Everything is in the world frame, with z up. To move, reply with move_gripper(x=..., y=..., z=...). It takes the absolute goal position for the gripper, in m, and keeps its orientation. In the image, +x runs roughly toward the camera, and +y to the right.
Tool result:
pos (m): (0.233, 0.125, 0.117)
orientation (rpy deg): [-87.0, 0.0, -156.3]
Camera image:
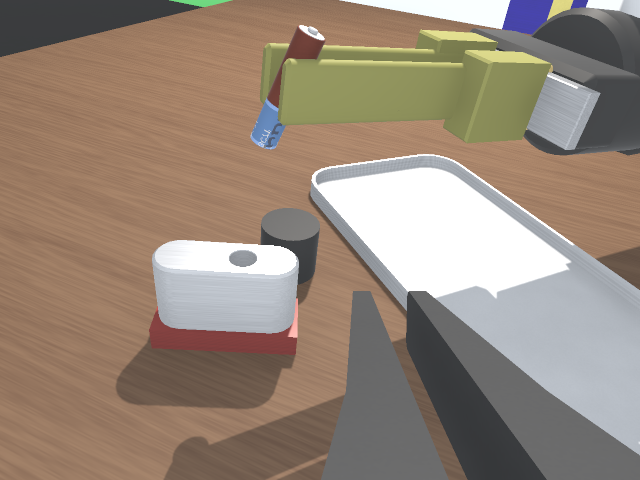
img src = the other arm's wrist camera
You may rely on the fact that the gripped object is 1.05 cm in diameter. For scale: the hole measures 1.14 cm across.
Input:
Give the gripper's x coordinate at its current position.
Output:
0.233 m
